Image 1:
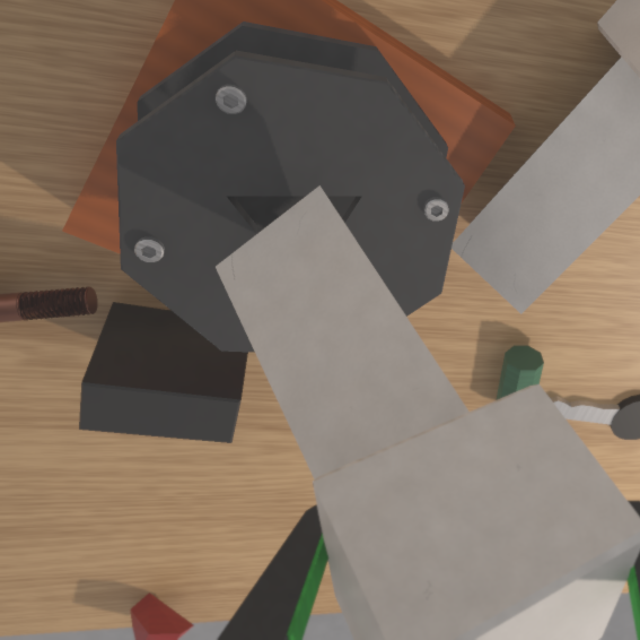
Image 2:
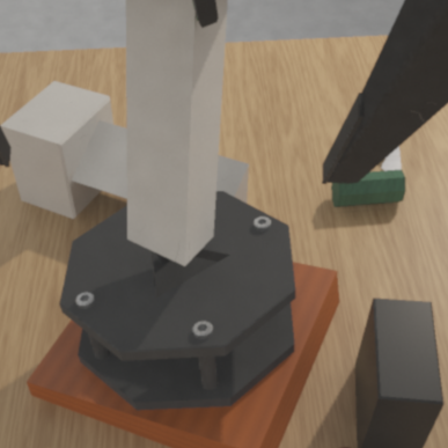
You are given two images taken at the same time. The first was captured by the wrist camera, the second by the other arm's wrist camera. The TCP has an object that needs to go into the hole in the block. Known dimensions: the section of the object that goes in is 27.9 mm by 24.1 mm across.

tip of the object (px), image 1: (290, 245)
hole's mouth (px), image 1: (297, 229)
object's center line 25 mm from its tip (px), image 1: (333, 319)
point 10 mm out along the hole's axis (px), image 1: (297, 250)
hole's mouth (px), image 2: (178, 262)
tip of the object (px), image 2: (175, 246)
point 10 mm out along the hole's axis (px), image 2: (174, 238)
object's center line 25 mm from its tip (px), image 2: (177, 164)
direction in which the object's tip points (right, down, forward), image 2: [-0.03, 0.86, 0.51]
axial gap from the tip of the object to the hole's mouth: 8 mm
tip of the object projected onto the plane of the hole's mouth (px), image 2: (178, 266)
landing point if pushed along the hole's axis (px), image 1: (290, 228)
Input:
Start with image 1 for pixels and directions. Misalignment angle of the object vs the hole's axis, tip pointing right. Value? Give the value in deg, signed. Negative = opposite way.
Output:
-20
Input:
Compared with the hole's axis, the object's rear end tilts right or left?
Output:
right
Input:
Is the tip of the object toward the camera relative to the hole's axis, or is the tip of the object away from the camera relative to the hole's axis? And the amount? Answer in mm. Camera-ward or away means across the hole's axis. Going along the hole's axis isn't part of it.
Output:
0 mm
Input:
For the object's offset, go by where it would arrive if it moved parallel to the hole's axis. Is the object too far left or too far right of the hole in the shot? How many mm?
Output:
Left, 1 mm
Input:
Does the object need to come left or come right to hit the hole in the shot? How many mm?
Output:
Right, 1 mm
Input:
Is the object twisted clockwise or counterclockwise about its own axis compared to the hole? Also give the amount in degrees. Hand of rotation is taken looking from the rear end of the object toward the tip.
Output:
36° counterclockwise
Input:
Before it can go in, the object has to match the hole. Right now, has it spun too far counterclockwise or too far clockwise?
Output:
counterclockwise
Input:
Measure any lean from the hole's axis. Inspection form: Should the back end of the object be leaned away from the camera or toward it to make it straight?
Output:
The back end should be leaned 10° toward the camera.
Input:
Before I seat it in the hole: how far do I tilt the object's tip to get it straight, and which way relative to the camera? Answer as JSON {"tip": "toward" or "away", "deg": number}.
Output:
{"tip": "away", "deg": 10}
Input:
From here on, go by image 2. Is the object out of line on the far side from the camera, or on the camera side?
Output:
On the camera side, 1 mm.
